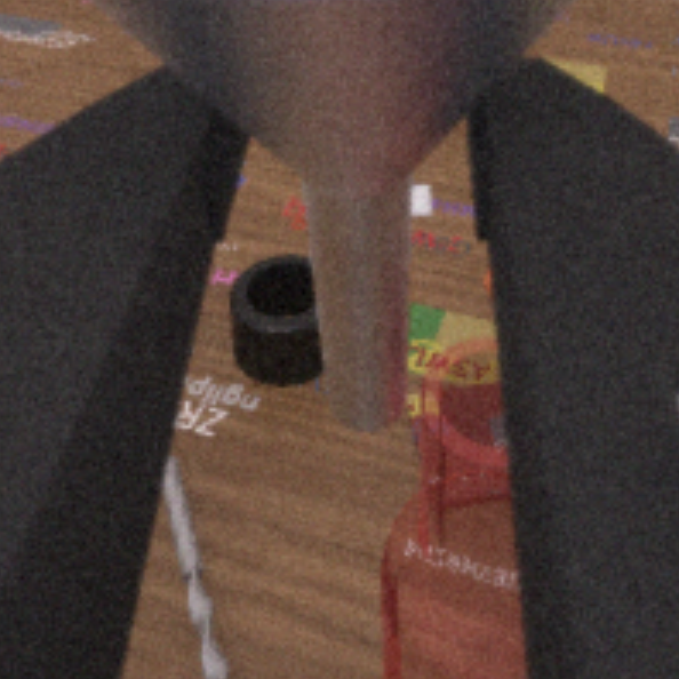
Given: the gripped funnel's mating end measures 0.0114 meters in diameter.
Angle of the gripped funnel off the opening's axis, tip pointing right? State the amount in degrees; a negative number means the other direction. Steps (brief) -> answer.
Tip at (367, 396)
50 mm back along its center line: (349, 16)
If it were straight, that would be at (357, 15)
The difference has a component of 8.3 px left
At about 10.7 px/mm, that's 8.3 / 10.7 = 0.8 mm
Its tail end leans asin(0.8 / 50) = 1° that way, so its tip points right
Final answer: 1

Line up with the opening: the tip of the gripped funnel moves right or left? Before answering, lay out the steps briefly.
Tip at (367, 396), opening at (494, 396)
Gap along the axis ≈ 0.9 mm
Pushed straight in, it lands at (367, 401)
Its miss has a component of 126.3 px left
Scale that way ≈ 8.66 px/mm
Offset = 126.3 / 8.66 = 14.6 mm
Final answer: Right

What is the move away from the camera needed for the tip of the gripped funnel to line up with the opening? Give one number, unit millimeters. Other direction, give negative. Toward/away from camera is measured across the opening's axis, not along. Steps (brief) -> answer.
Tip at (367, 396), opening at (494, 396)
Gap along the axis ≈ 0.9 mm
Pushed straight in, it lands at (367, 401)
Its miss has a component of 9.8 px towards the camera
Scale that way ≈ 7.61 px/mm
Offset = 9.8 / 7.61 = 1.3 mm
Final answer: 1.3
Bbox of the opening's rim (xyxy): [439, 351, 549, 447]
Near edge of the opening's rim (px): (497, 447)
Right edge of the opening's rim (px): (549, 399)
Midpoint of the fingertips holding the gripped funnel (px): (356, 93)
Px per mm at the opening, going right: 8.7
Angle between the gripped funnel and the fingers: 90°
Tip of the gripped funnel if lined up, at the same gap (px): (494, 391)
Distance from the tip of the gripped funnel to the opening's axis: 14.6 mm
